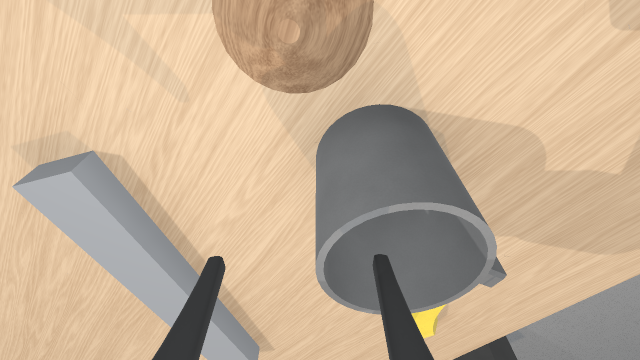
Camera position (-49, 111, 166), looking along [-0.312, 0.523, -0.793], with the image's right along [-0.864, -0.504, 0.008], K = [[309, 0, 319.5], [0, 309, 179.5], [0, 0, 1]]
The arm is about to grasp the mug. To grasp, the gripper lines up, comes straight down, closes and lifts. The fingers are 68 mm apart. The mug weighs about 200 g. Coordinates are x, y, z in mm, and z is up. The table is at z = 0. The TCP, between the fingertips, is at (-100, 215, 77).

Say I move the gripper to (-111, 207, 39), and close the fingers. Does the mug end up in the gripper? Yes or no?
Yes

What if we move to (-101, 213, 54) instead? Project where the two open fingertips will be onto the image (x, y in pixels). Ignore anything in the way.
(238, 224) and (370, 222)

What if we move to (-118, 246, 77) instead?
(237, 305) and (366, 303)

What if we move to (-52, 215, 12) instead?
(172, 143) and (290, 142)

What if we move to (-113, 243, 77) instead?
(230, 300) and (362, 299)
